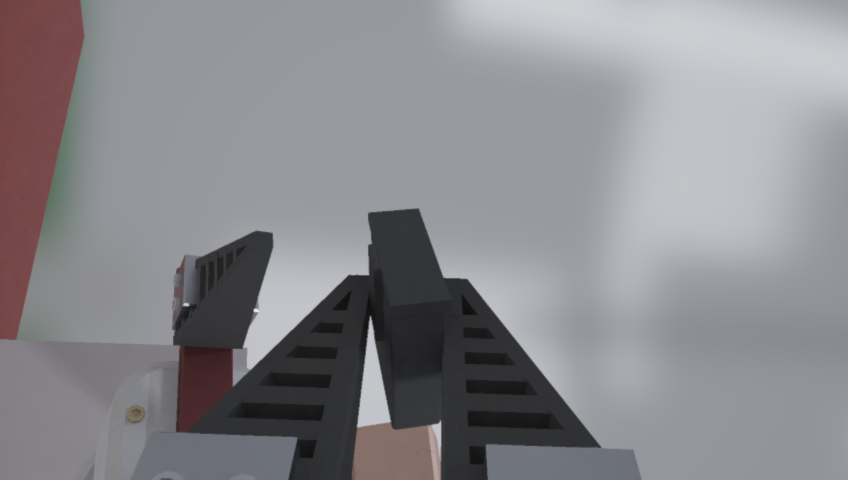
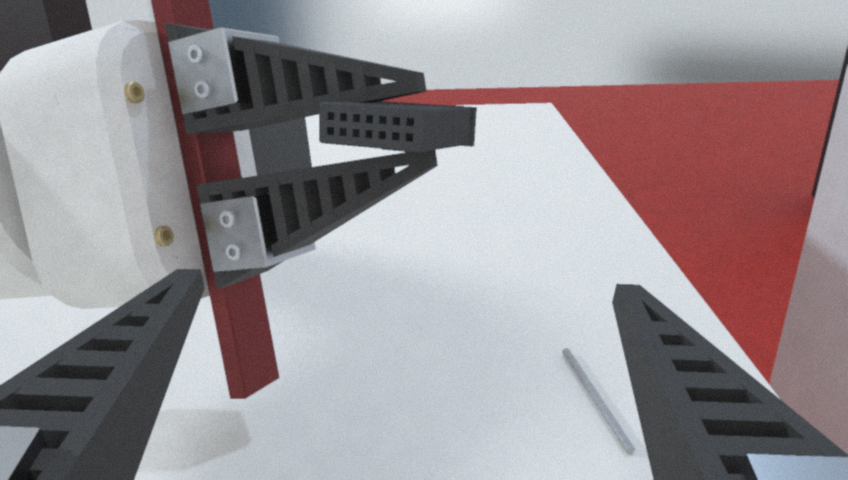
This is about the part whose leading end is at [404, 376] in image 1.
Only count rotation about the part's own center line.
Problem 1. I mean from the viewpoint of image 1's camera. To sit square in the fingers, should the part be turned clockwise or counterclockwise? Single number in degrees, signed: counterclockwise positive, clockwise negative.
-12.7
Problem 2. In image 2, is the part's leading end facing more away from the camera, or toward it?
Toward
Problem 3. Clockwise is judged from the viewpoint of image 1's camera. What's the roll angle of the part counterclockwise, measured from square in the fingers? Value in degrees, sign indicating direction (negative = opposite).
12.7
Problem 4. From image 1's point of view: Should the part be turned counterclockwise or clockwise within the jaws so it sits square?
Clockwise
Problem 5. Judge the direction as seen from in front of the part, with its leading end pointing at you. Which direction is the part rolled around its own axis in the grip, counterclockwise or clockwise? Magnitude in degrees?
12.7° clockwise
